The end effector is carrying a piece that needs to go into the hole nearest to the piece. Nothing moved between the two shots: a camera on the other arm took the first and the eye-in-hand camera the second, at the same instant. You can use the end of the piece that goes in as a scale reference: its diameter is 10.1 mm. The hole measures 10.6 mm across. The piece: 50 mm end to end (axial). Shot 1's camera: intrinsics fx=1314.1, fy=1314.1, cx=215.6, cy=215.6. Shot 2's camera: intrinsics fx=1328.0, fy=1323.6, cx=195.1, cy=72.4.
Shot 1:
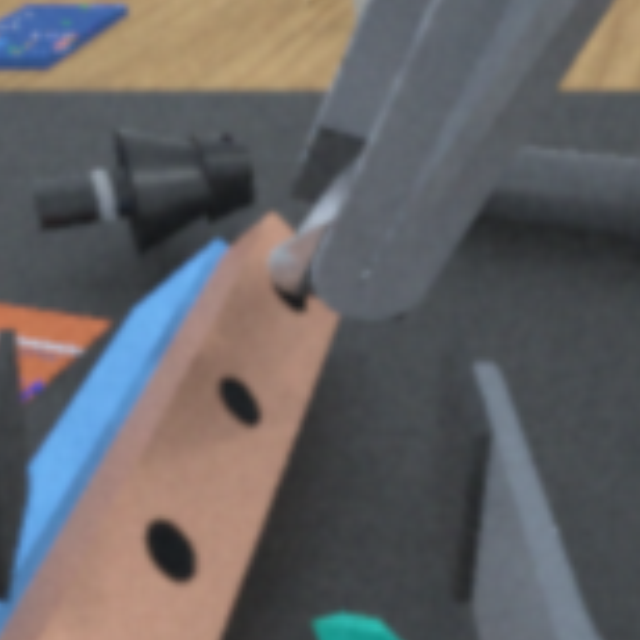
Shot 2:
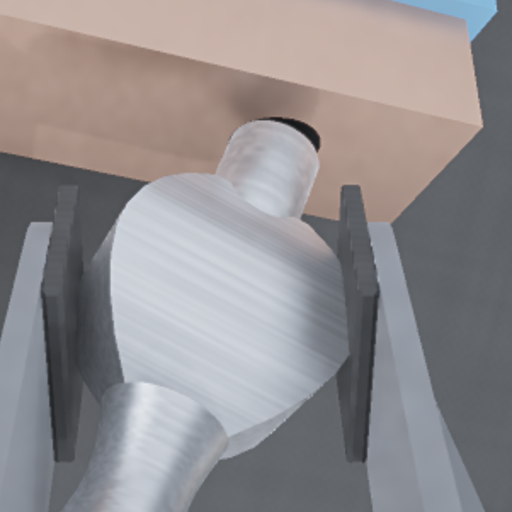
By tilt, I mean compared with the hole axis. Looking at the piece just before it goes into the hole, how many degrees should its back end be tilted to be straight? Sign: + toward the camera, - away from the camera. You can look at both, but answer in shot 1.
-19.7°

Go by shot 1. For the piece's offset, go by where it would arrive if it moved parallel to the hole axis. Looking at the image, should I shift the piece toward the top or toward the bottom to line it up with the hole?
Shift it toward the bottom of the image.

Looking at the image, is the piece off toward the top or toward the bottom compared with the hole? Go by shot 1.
It's off toward the top of the image.

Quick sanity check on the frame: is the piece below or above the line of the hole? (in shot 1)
Above

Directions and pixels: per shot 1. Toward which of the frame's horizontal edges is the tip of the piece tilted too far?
Toward the top edge

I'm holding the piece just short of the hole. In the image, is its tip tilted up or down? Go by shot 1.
Up

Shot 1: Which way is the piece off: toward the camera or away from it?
Toward the camera, 2.8 mm.

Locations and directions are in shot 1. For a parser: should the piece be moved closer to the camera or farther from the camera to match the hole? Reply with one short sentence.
It should be moved farther from the camera.

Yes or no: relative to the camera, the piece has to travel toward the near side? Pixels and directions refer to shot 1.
No
